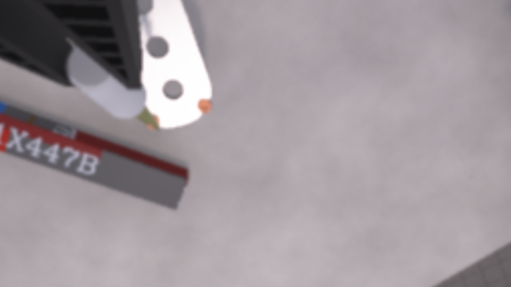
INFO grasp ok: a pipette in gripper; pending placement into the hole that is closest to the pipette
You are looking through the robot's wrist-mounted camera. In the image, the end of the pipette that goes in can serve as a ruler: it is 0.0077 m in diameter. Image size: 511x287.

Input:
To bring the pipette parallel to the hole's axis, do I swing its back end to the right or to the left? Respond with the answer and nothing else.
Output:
right
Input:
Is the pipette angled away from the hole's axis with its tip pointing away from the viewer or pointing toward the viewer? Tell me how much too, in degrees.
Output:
away, 28°
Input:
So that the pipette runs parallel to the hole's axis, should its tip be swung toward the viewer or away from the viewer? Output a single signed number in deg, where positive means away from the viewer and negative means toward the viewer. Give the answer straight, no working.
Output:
-28
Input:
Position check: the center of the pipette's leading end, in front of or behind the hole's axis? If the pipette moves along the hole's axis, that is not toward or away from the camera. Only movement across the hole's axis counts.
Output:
behind
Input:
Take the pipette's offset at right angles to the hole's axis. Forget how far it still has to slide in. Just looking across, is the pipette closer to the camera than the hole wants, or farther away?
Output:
farther away
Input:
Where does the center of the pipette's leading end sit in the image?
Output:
x=158, y=128
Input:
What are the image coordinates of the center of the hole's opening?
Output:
x=173, y=89
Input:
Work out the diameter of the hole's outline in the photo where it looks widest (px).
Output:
24 px
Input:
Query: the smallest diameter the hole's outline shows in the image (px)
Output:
23 px
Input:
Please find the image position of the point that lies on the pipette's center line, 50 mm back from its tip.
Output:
x=126, y=97
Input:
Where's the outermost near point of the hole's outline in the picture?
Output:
x=174, y=78
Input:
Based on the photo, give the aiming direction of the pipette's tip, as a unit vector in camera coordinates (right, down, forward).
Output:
[0.01, 0.08, 1.00]
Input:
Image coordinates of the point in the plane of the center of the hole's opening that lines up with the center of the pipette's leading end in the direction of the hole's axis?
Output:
x=163, y=92
